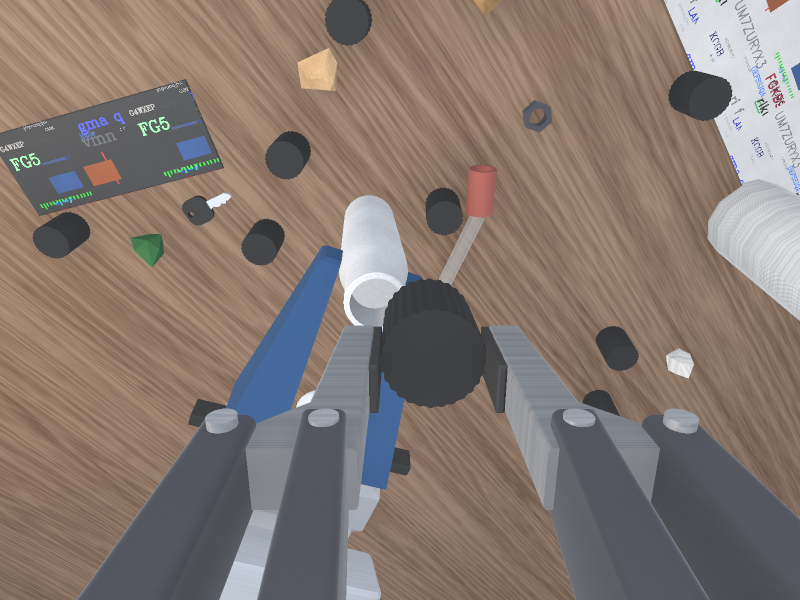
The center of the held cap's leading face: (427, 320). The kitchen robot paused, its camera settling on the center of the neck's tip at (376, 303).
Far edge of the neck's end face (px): (382, 332)
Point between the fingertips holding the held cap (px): (431, 346)
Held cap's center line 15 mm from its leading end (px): (430, 340)
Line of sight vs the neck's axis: 23°
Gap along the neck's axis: 12 mm
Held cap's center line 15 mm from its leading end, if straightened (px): (434, 345)
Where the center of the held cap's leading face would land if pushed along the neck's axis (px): (422, 303)
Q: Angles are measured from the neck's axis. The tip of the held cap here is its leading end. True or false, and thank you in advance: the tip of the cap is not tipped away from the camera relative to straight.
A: False
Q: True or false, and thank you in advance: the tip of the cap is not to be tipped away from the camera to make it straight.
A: True
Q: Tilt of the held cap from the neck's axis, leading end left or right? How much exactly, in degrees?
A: 3° right
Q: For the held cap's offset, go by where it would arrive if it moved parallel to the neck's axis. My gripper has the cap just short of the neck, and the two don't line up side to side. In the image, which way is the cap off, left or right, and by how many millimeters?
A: Right, 13 mm
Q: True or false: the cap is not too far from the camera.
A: False
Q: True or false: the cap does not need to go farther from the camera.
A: True
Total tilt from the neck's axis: 7°
